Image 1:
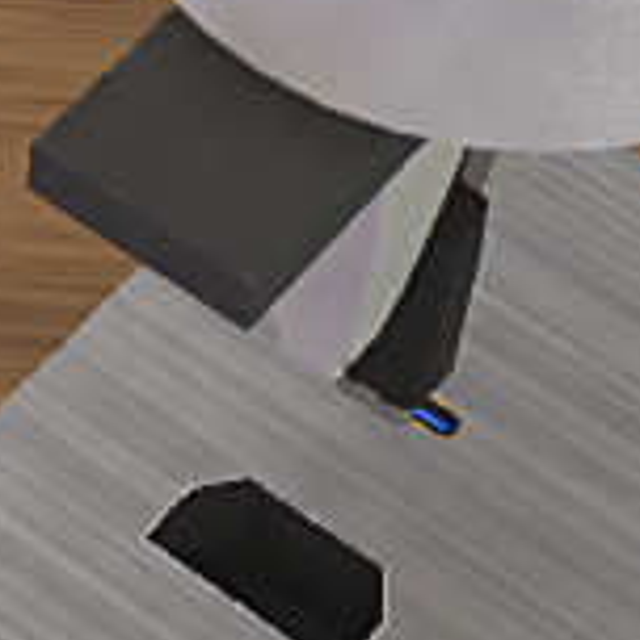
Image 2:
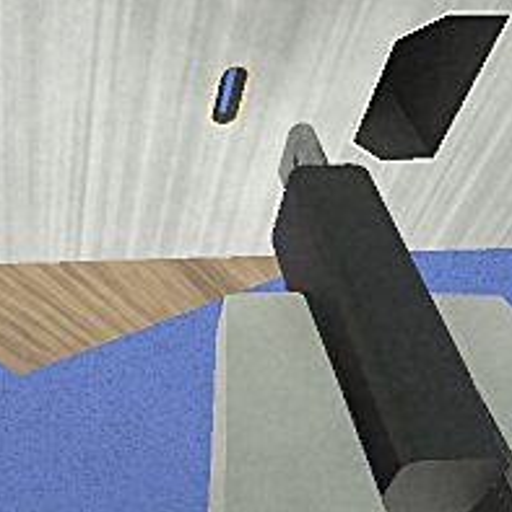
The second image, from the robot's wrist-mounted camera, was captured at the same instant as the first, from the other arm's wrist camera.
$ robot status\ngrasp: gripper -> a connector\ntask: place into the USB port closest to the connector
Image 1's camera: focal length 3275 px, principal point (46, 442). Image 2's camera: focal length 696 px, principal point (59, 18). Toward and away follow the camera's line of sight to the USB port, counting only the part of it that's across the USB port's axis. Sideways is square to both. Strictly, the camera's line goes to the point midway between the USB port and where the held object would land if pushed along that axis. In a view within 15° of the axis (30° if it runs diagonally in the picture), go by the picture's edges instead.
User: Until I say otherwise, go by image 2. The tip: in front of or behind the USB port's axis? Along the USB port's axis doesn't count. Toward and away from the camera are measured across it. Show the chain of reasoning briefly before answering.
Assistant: Image 2: tip at (294, 149), USB port at (229, 96)
Image 1: tip at (372, 400), USB port at (419, 407)
Let g be the gap along the axis, d the offset away from image 2's camera, and s the offset to the right in image 2
s ≈ 4.3 mm
In image 2 it looks 7.4 mm out along the axis: 0.72 g + 0.69 d - 0.03 s = 7.4
In image 1 it looks -4.4 mm across the axis (right is positive): -1.0 d - 0.03 s = -4.4
Solving: g = 6.4 mm, d = 4.3 mm
Answer: behind
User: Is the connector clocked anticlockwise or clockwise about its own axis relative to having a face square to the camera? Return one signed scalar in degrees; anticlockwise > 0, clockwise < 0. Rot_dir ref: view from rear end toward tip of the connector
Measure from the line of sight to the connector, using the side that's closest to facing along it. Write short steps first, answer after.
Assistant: Across its tip, its midline runs from (282, 149) to (306, 149)
Square to the camera, that would run from (283, 153) to (306, 145)
So it's rolled about 26° clockwise
Answer: -26
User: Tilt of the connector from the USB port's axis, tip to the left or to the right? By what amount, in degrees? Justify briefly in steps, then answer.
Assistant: Tip at (294, 149)
30 mm back along its center line: (421, 465)
If it were straight, that would be at (433, 469)
The difference has a component of 10.7 px to the left
At about 14.88 px/mm, that's 10.7 / 14.88 = 0.7 mm
Its rear end leans asin(0.7 / 30) = 1° that way, so its tip points to the right
Answer: right, 1 degree
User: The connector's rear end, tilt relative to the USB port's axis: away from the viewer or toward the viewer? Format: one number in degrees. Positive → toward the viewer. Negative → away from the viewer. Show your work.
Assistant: Tip at (294, 149)
30 mm back along its center line: (421, 465)
If it were straight, that would be at (433, 469)
The difference has a component of 5.9 px toward the viewer
At about 5.1 px/mm, that's 5.9 / 5.1 = 1.2 mm
Its rear end leans asin(1.2 / 30) = 2° that way, so its tip points away from the viewer
Answer: 2
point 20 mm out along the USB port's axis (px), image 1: (439, 287)
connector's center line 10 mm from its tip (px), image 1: (385, 339)
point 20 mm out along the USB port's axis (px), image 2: (287, 254)
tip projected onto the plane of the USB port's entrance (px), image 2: (276, 107)
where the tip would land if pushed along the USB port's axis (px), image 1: (367, 436)
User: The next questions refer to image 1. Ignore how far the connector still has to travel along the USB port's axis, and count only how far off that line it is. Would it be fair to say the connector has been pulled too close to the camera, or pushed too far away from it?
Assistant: pulled
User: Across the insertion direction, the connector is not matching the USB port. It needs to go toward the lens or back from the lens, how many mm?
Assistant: Back from the lens, 4.1 mm.
